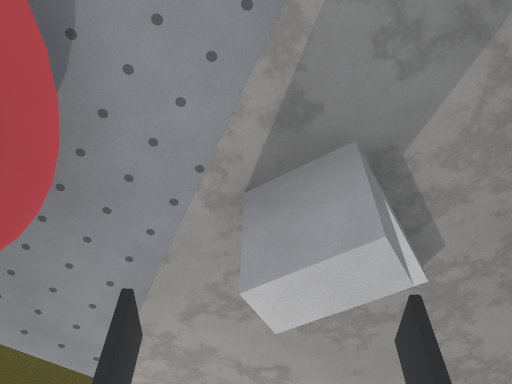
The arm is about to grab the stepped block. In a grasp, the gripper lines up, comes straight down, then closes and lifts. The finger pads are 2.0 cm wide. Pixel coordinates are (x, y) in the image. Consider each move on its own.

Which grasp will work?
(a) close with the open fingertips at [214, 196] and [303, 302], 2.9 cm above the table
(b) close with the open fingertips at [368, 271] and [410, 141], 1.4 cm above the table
(a)

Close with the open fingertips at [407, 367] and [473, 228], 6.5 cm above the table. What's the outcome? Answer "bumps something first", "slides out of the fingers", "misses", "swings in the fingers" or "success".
misses

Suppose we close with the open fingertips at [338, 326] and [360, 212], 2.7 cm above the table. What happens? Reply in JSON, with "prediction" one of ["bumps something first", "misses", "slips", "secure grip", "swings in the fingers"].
{"prediction": "bumps something first"}

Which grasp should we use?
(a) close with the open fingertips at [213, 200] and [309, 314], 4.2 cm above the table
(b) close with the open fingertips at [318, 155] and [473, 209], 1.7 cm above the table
(a)

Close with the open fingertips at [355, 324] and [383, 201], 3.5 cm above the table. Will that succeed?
No

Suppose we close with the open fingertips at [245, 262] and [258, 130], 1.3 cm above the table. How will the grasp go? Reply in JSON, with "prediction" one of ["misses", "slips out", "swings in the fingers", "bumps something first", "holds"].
{"prediction": "slips out"}

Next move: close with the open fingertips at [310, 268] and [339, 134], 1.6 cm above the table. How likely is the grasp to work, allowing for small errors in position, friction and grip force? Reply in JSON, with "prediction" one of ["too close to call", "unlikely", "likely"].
{"prediction": "likely"}

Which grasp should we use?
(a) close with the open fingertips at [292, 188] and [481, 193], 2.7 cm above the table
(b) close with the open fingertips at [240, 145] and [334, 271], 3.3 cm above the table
(b)
